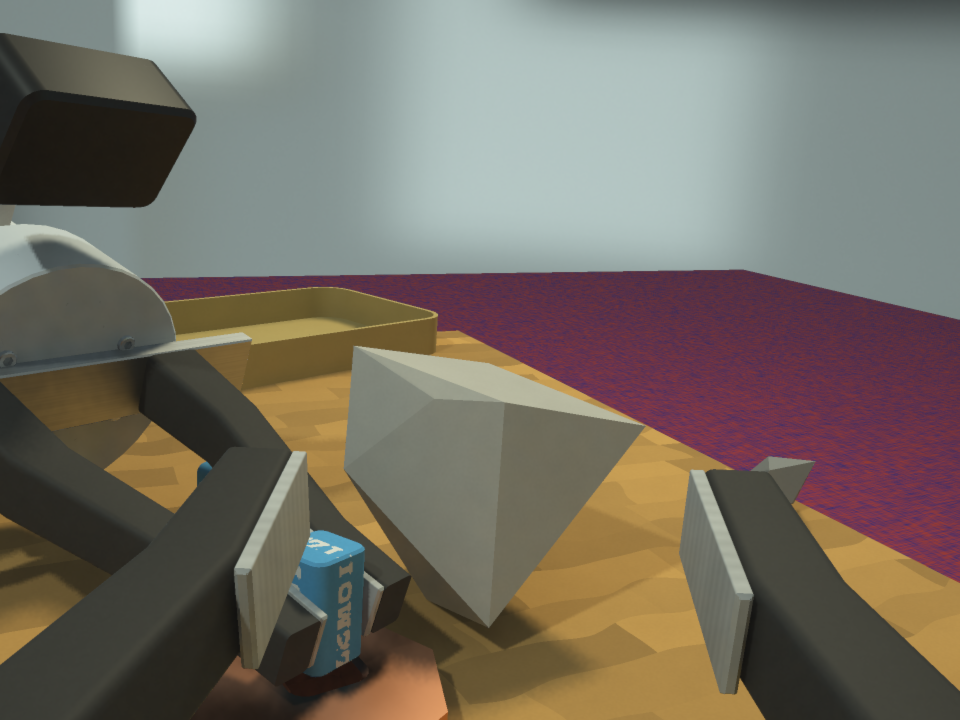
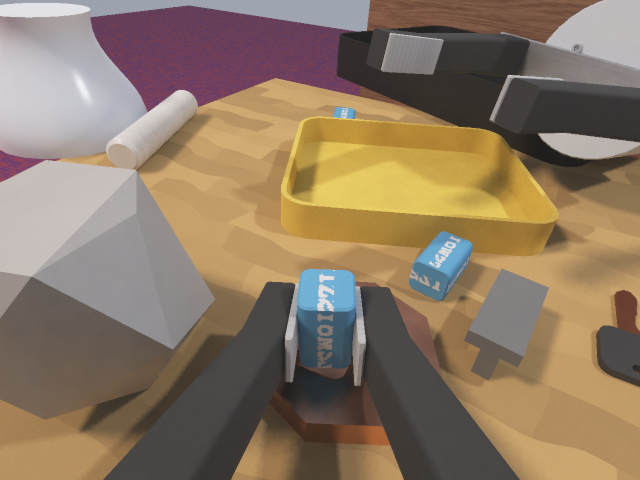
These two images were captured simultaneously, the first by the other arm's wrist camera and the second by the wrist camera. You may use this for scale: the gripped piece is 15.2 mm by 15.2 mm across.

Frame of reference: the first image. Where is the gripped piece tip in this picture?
[317, 655]
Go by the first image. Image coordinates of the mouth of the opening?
[318, 665]
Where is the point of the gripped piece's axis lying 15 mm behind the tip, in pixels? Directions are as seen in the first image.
[318, 592]
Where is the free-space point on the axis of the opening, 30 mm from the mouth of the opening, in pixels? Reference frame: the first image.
[321, 541]
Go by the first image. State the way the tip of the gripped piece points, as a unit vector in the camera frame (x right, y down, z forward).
[-0.06, 0.98, 0.19]
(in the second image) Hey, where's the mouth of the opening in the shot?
[326, 349]
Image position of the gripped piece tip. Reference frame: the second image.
[325, 347]
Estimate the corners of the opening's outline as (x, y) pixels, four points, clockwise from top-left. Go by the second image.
[313, 322], [359, 339], [341, 379], [291, 359]
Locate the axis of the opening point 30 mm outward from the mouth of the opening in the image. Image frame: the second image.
[333, 276]
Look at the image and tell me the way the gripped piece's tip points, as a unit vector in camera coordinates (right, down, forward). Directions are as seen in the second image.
[0.00, 0.78, 0.63]
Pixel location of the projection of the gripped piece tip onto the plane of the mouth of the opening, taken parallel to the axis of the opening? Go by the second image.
[325, 351]
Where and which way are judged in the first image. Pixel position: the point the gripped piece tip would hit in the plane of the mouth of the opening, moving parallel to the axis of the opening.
[316, 663]
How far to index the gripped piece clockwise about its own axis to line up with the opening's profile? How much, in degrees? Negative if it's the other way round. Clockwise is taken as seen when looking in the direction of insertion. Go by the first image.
21
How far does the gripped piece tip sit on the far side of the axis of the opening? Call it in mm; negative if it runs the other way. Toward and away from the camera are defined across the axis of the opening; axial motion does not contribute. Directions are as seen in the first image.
0.9
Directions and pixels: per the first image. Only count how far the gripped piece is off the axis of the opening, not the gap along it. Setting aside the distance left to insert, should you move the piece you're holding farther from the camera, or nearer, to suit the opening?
Nearer
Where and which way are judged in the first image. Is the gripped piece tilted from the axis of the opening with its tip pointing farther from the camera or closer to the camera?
closer
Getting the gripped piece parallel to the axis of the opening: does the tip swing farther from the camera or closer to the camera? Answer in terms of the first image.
farther
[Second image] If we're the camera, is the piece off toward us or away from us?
toward us
